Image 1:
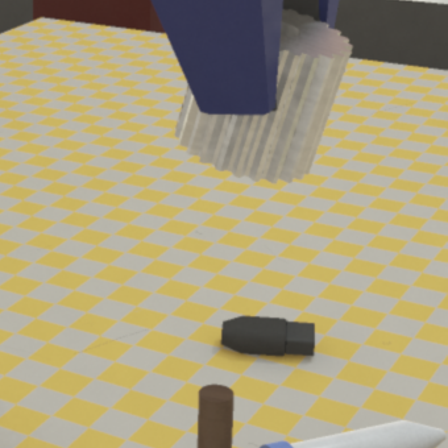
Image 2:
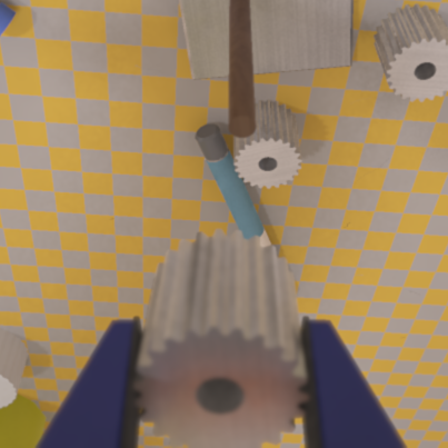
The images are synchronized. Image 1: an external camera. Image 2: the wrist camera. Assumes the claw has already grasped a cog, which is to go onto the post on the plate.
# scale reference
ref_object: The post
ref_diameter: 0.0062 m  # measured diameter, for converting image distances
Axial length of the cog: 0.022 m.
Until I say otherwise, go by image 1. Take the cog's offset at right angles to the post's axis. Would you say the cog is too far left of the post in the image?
No
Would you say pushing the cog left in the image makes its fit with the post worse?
No
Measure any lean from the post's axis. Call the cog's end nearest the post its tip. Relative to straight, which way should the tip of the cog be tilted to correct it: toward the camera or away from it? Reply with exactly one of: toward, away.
toward
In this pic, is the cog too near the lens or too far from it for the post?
Too far
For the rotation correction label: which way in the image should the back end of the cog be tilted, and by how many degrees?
Left, 14.0°
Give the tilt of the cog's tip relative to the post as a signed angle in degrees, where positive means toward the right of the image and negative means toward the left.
-14.0°
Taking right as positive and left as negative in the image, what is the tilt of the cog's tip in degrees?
-14.0°
